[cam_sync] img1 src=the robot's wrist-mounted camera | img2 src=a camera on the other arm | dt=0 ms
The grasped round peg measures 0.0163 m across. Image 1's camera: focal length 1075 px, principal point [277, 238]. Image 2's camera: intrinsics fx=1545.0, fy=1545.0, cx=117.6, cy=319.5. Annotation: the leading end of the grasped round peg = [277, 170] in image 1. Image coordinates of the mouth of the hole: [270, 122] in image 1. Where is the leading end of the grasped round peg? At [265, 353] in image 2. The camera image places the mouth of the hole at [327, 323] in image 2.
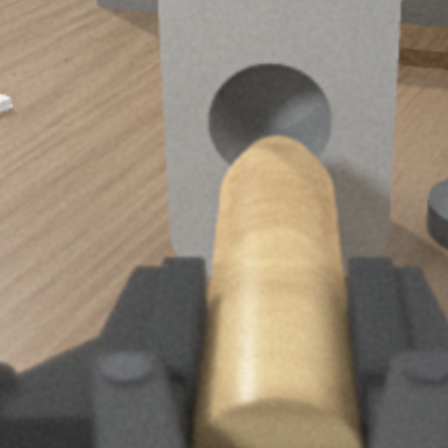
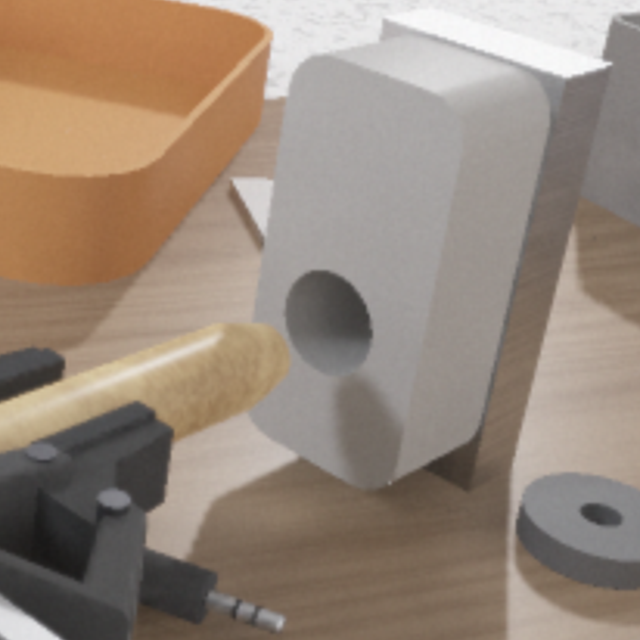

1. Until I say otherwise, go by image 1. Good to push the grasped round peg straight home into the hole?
Yes. It's lined up and straight, so push it straight in.
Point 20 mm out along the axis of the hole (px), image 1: [269, 171]
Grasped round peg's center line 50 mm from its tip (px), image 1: [277, 353]
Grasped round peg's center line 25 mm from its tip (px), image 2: [170, 392]
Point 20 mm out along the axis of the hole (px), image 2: [258, 351]
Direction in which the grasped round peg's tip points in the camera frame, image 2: [0.71, -0.25, 0.66]
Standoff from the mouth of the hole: 19 mm
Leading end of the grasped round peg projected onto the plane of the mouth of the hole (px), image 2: [332, 327]
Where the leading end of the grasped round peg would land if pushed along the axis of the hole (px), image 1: [277, 124]
